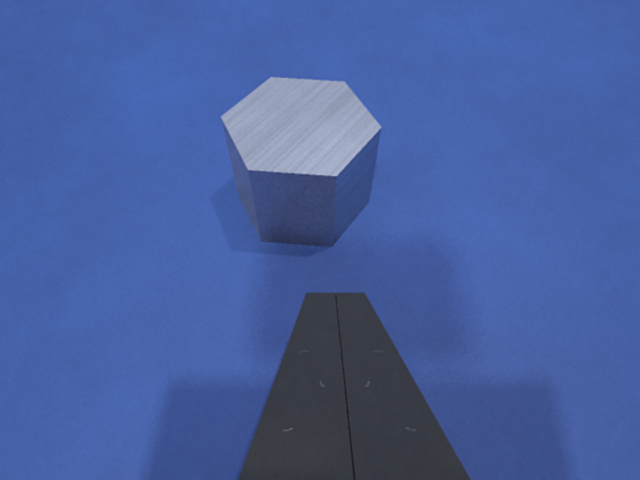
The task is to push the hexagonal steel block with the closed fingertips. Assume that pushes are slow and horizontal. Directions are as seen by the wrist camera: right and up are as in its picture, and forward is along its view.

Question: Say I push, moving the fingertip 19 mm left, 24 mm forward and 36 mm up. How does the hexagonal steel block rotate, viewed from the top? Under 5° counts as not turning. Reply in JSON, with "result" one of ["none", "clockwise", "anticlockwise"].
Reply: {"result": "clockwise"}

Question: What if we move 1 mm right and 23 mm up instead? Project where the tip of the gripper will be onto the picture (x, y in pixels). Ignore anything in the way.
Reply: (338, 210)

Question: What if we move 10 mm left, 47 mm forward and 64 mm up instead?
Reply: (303, 103)

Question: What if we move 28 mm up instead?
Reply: (335, 190)

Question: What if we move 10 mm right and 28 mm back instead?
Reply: (392, 324)

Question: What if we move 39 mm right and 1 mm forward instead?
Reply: (490, 302)
